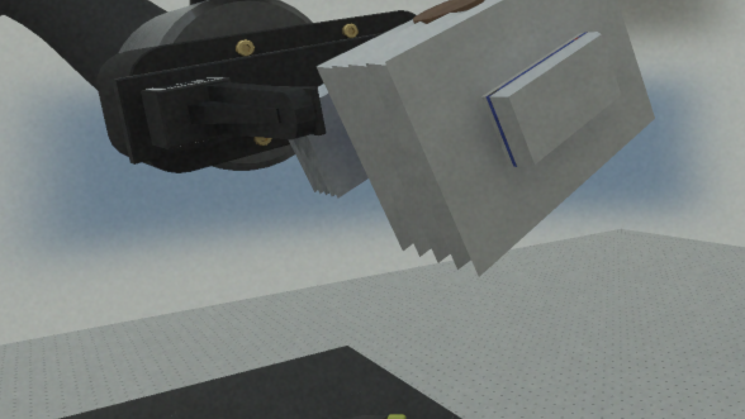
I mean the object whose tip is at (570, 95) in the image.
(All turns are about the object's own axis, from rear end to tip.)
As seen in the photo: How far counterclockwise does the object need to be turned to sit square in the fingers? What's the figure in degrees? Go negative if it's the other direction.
-15

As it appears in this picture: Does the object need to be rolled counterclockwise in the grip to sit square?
No

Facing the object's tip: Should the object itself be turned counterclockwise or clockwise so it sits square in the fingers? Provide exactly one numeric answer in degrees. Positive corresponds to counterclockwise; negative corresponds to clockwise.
-15

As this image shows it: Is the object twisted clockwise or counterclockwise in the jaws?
Counterclockwise
